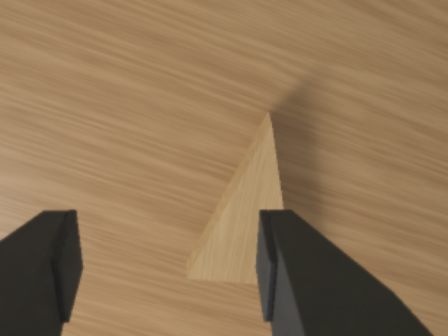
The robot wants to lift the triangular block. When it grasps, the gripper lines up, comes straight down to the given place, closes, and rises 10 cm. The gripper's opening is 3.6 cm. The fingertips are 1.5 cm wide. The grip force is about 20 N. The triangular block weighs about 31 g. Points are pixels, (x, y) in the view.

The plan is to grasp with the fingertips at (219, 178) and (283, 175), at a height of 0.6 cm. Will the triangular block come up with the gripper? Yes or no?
Yes
